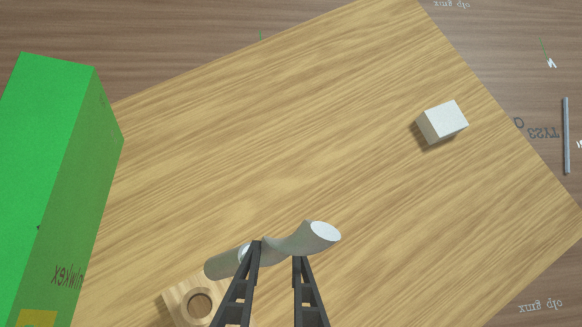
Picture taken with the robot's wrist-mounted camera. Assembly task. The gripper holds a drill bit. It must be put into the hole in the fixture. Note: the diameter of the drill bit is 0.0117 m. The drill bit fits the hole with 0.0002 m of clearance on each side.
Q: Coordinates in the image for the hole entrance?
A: (199, 305)
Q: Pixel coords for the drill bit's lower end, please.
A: (214, 268)
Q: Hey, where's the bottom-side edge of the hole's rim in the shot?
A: (198, 318)
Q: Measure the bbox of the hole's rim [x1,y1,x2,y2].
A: [187, 293, 212, 318]
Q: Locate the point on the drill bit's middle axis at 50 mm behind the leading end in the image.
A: (260, 253)
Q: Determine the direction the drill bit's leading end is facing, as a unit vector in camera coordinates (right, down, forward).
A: [-0.51, 0.32, 0.80]
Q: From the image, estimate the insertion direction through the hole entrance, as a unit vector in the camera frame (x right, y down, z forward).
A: [-0.20, 0.34, 0.92]
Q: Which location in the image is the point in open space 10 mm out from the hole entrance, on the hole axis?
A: (199, 304)
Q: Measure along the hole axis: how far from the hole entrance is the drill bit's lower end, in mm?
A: Can't tell exactly from nearly end-on: roughly 1 to 25 mm. A side view would settle it.
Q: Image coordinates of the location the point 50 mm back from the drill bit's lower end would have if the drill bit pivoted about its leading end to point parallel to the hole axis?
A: (218, 254)
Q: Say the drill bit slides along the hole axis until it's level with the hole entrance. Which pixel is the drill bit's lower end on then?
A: (213, 271)
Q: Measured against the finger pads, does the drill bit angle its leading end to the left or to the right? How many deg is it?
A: Left, 28°
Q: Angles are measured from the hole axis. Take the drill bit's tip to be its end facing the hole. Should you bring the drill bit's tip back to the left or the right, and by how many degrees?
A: The right, 19°
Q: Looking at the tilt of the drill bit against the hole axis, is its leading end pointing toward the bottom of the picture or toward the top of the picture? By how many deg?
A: Down, 1°
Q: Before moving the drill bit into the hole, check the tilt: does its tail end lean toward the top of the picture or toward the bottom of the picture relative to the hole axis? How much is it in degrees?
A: Up, 1°
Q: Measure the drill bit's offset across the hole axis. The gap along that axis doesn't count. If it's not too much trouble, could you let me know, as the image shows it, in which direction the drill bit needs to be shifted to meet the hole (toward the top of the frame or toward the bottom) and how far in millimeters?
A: Toward the bottom of the frame, 16.8 mm
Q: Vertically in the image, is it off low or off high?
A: High
